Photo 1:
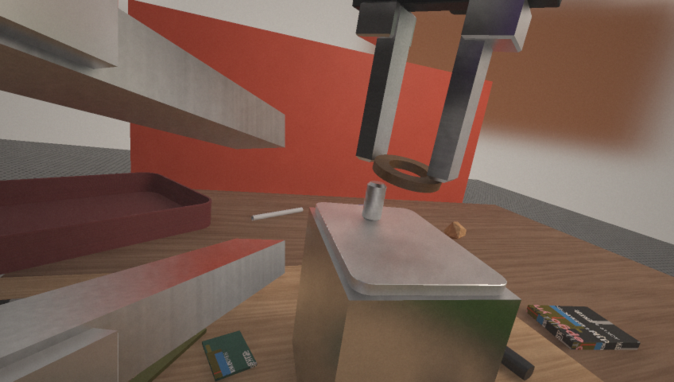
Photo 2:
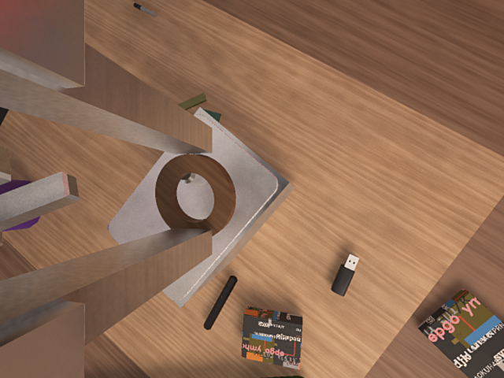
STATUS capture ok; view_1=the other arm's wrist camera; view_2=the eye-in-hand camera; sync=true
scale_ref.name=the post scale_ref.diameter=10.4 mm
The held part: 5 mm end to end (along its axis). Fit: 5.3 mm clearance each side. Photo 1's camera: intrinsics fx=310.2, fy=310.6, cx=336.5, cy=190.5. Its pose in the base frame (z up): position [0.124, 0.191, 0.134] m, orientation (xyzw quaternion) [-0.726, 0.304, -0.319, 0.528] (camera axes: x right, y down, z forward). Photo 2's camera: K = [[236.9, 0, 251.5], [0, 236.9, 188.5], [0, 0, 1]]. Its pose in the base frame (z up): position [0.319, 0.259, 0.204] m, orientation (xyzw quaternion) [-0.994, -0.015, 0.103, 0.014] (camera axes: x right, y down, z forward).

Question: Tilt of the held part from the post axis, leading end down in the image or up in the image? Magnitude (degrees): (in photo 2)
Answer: Up, 11 degrees
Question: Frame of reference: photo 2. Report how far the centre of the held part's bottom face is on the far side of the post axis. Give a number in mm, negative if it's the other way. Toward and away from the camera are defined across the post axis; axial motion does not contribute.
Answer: -10.3
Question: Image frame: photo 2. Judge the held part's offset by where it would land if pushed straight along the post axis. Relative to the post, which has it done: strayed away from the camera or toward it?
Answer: toward
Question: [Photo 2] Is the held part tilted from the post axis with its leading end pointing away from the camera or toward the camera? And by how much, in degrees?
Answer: Toward, 5 degrees
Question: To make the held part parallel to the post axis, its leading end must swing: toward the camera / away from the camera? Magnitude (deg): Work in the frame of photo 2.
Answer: Away, 5 degrees
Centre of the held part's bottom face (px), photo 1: [405, 176]
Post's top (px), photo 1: [377, 182]
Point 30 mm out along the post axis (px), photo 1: [387, 124]
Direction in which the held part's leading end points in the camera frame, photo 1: [-0.22, 0.88, 0.42]
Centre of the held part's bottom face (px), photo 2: [197, 195]
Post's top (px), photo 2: [184, 172]
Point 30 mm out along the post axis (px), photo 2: [141, 163]
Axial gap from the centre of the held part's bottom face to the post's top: 5.0 mm
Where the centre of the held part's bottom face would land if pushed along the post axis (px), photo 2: [202, 195]
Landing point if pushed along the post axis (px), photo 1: [403, 185]
